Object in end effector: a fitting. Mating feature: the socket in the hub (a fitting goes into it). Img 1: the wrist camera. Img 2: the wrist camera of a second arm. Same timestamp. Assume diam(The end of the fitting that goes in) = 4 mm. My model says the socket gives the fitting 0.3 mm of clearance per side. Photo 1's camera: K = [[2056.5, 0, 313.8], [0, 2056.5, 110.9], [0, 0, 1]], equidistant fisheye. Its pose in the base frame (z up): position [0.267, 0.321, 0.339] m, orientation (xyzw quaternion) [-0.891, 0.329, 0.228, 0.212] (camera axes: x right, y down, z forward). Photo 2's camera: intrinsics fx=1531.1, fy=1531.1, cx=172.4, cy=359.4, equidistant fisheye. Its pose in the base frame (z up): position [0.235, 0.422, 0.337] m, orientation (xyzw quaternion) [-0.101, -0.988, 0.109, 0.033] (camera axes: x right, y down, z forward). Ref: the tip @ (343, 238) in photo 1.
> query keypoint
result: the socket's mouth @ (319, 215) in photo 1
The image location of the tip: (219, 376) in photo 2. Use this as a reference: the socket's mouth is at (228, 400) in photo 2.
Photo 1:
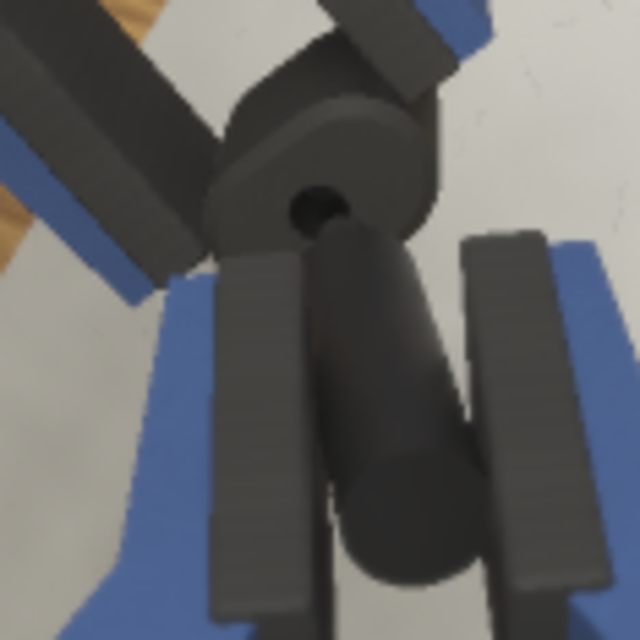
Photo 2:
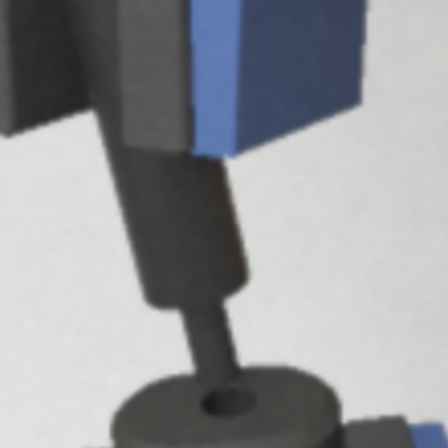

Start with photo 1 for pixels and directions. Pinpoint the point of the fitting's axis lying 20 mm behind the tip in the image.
(372, 348)
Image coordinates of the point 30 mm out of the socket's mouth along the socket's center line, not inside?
(298, 388)
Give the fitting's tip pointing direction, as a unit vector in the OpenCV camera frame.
[-0.09, -0.32, 0.94]
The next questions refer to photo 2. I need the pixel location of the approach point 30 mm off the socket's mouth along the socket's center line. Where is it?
(190, 76)
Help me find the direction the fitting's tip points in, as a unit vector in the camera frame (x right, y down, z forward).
[0.22, 0.85, 0.47]
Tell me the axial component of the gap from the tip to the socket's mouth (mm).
1.0
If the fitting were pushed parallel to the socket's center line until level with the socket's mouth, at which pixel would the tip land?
(220, 386)
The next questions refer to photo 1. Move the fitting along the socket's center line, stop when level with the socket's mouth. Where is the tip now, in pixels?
(343, 233)
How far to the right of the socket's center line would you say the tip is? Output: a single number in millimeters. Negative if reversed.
2.0
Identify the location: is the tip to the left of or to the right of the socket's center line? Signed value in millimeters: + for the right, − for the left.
2.0
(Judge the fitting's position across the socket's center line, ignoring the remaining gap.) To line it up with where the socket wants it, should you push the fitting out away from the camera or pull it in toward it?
Pull in
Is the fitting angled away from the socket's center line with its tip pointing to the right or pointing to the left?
Left
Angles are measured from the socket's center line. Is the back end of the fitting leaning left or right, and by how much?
Right, 7.7°
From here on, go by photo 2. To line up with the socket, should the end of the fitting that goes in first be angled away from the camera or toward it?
away
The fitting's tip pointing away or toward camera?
toward
